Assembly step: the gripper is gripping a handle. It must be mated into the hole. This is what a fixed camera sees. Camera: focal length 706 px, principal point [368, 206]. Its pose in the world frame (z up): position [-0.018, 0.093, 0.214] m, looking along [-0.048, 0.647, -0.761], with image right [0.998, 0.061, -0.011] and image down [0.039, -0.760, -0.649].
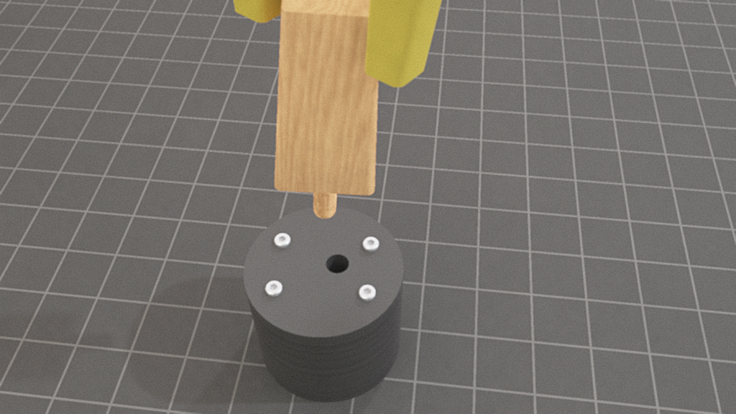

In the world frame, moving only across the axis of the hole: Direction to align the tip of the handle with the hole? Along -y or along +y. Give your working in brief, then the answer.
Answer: Move right ≈ 2.4 mm, along [0.99, 0.16, 0.00]
Move farther from the camera ≈ 3.2 mm, along [-0.16, 0.99, 0.00]
y: 2.4 × 0.16 + 3.2 × 0.99 = 3.6 mm
Answer: +y

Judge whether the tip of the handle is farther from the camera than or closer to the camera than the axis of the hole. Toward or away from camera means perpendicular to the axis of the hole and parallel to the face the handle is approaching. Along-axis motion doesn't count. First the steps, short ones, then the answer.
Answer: Bottom at [324, 210], hole at [337, 263]
Gap along the axis ≈ 29.1 mm
Pushed straight in, it lands at [330, 273]
Its miss has a component of 8.7 px closer to the camera
Scale that way ≈ 2.72 px/mm
Offset = 8.7 / 2.72 = 3.2 mm
Answer: Closer

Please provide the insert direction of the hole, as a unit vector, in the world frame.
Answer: [0.00, 0.00, -1.00]

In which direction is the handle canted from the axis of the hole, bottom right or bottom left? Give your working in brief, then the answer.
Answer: Bottom at [324, 210]
50 mm back along its center line: [329, 69]
If it were straight, that would be at [311, 58]
The difference has a component of 17.6 px right
At about 4.73 px/mm, that's 17.6 / 4.73 = 3.7 mm
Its top leans asin(3.7 / 50) = 4° that way, so its bottom points left
Answer: Left

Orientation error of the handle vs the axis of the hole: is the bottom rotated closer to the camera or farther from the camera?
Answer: Farther

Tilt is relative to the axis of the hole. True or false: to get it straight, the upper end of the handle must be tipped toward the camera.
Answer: False

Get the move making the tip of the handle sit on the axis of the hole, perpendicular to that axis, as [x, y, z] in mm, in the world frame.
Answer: [1.8, 3.5, 0.0]

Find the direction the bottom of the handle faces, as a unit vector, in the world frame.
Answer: [-0.08, 0.06, -0.99]

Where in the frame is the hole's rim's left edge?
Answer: [325, 264]

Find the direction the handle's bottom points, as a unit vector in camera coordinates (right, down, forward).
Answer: [-0.07, 0.60, 0.80]

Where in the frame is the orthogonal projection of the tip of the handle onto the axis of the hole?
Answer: [332, 200]
